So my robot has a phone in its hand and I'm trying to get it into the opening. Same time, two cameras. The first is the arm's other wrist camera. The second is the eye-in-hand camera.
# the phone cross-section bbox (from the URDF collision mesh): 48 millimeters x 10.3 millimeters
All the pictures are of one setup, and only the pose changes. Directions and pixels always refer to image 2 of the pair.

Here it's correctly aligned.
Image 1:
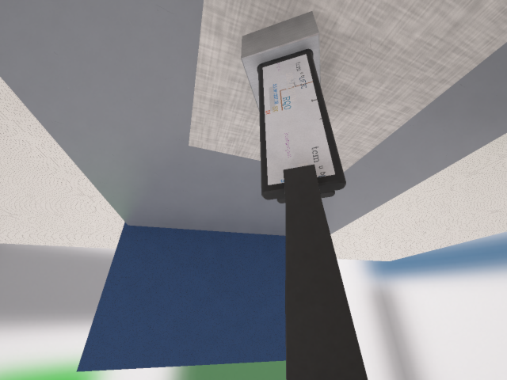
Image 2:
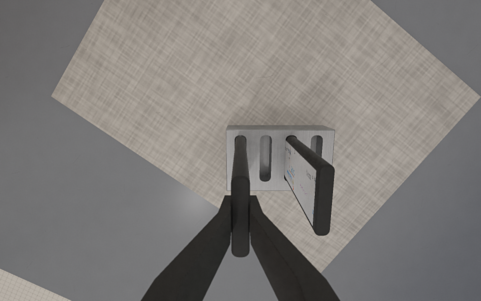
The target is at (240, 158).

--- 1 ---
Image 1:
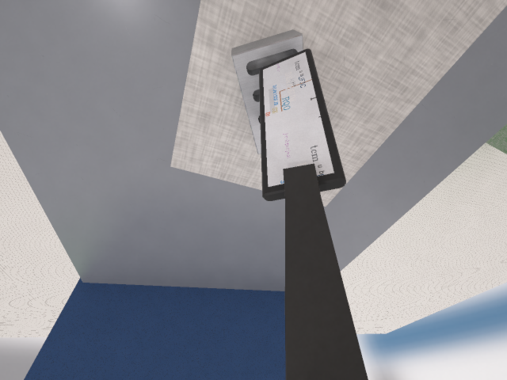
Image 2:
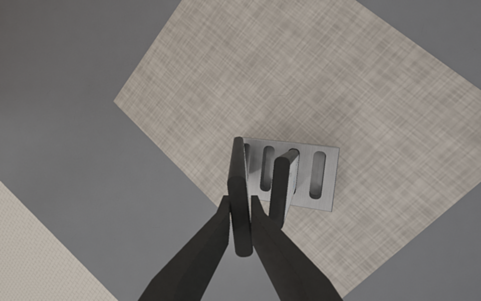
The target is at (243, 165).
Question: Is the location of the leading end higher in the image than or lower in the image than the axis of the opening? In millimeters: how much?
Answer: Higher, 8 mm
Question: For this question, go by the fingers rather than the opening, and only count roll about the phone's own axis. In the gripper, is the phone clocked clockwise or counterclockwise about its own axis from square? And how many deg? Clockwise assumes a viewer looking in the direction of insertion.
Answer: Counterclockwise, 6°
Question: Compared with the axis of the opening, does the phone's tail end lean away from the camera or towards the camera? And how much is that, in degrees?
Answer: Towards, 12°
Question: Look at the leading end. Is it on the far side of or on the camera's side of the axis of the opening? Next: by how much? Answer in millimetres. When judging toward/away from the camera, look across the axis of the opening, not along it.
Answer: Camera's side, 4 mm
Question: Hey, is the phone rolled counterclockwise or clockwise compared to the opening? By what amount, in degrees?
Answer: Counterclockwise, 10°
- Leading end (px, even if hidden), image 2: (240, 158)
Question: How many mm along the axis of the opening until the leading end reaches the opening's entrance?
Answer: Can't tell exactly at this size: probably 12 to 41 mm. A closer look would help.

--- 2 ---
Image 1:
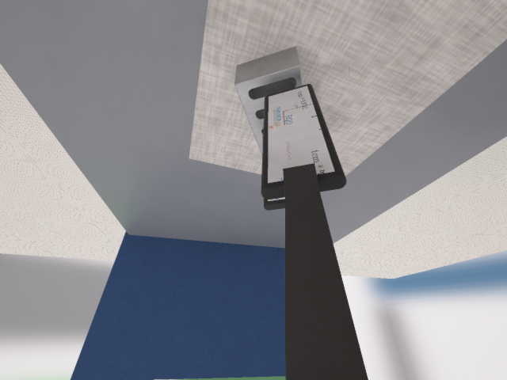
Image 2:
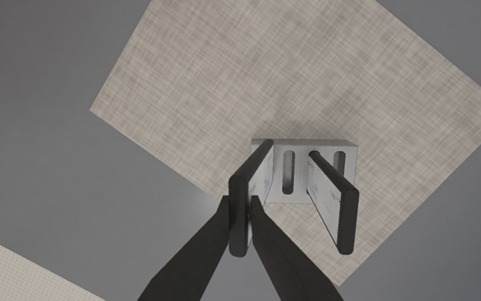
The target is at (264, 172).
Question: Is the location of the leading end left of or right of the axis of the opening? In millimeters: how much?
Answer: Right, 6 mm
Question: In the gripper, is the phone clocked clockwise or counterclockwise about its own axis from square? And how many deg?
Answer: 0°
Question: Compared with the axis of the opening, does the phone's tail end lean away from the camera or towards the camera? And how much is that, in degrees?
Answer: Towards, 2°
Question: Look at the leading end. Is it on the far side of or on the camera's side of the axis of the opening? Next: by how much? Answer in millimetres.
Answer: Camera's side, 14 mm
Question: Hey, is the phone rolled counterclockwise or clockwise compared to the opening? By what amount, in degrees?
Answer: 0°
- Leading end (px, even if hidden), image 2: (268, 161)
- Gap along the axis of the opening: 10 mm

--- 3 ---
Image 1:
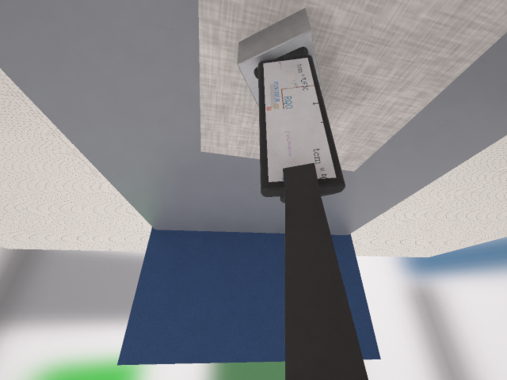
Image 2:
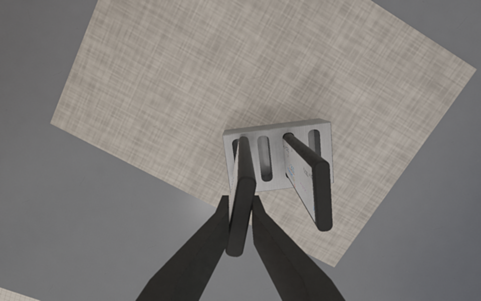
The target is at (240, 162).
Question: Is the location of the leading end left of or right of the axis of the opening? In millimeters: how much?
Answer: 0 mm
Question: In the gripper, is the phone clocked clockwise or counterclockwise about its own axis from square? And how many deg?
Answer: Clockwise, 10°
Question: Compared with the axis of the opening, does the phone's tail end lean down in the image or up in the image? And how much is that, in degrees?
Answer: 0°
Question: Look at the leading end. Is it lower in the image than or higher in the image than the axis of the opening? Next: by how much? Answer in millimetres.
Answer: Higher, 4 mm
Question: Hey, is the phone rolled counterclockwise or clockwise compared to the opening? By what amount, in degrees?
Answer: Clockwise, 17°
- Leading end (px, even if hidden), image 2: (240, 158)
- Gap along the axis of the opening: 1 mm

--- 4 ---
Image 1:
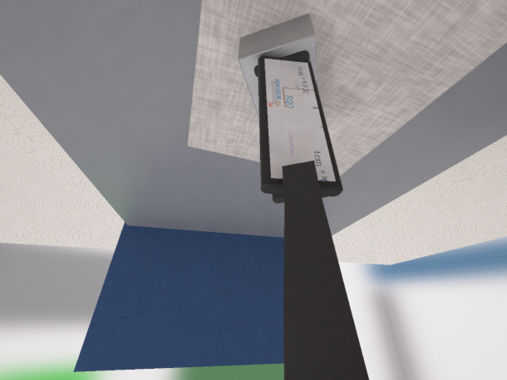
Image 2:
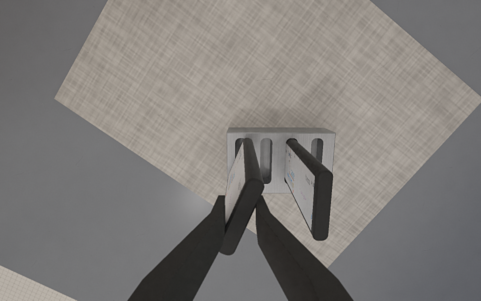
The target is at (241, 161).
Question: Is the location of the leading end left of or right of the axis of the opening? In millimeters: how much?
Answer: Left, 1 mm
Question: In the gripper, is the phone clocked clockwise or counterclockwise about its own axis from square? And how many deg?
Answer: Clockwise, 23°
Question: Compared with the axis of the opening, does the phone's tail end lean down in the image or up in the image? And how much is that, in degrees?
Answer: 0°
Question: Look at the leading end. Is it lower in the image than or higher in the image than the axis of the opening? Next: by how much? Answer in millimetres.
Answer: Higher, 3 mm
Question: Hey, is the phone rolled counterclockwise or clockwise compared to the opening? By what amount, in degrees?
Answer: Clockwise, 23°
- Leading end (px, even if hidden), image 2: (240, 158)
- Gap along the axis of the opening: 1 mm

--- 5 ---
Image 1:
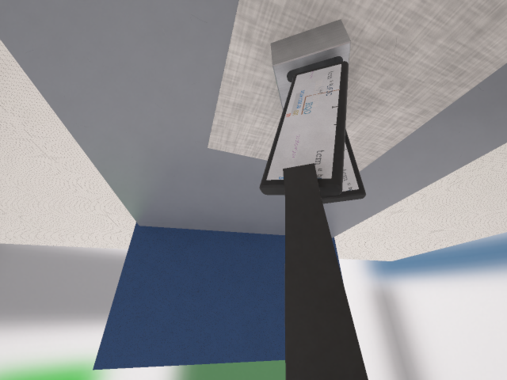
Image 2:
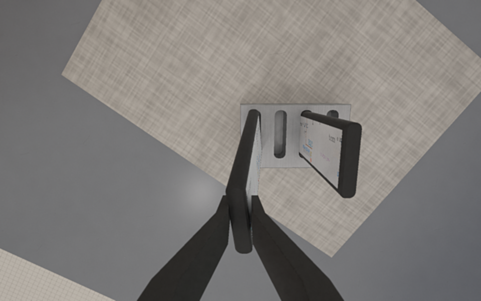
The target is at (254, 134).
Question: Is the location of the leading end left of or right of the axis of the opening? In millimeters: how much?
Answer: 0 mm
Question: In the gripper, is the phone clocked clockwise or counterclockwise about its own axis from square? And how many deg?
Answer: Counterclockwise, 7°
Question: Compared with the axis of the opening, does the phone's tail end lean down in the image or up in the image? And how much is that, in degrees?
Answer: Down, 14°
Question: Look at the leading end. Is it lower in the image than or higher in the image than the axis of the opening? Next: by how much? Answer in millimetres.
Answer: Higher, 4 mm
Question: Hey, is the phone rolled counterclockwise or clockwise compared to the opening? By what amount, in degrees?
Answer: Counterclockwise, 6°
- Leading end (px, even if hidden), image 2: (255, 131)
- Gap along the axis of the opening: 6 mm
